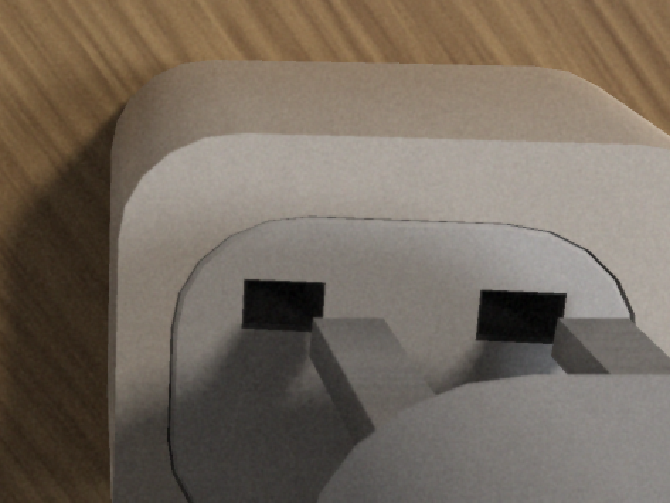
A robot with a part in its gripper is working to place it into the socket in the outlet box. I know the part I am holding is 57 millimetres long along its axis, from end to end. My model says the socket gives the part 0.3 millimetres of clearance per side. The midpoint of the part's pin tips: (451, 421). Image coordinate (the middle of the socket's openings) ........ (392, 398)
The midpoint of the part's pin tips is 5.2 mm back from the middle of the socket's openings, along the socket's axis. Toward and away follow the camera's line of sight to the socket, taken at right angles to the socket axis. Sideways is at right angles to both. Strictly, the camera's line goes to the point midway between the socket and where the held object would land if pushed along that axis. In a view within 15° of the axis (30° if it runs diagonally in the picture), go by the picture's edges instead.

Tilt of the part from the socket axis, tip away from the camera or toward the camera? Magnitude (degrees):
6° toward
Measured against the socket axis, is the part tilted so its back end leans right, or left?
right
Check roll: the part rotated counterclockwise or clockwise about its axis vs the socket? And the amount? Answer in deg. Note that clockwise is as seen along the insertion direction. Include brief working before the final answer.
Across its tip, its midline runs from (299, 421) to (602, 421)
Matched to the socket, that would run from (299, 424) to (603, 419)
So it's rolled about 1° clockwise
Final answer: 1° clockwise
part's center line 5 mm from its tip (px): (477, 461)
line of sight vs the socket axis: 37°
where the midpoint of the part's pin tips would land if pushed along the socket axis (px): (432, 387)
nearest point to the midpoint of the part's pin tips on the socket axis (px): (409, 432)
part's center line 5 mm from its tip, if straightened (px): (470, 458)
